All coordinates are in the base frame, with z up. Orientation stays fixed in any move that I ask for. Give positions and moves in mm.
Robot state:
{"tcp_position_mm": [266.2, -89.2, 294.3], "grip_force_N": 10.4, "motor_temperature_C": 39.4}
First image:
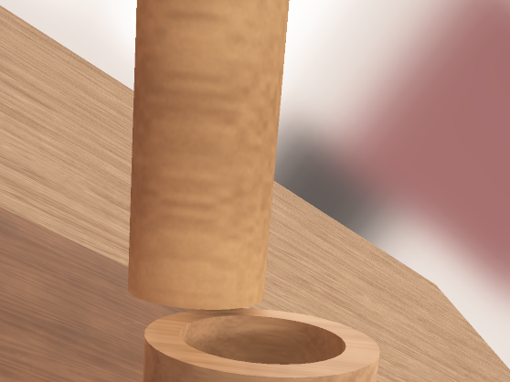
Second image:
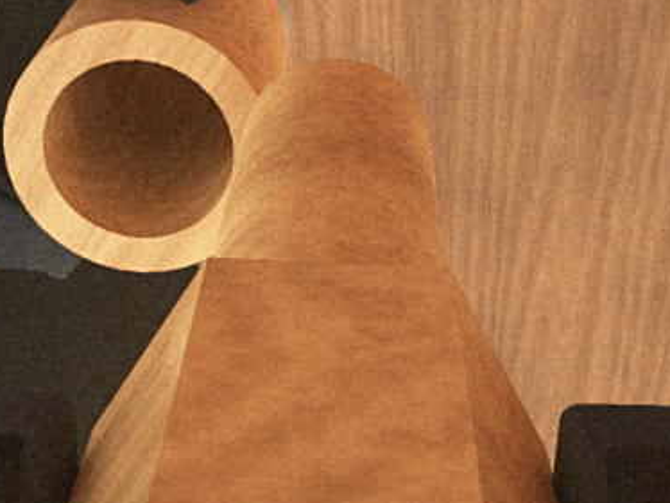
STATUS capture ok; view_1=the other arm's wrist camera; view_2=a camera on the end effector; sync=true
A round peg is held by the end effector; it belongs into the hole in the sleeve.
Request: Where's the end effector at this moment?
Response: [266.2, -89.2, 294.3]
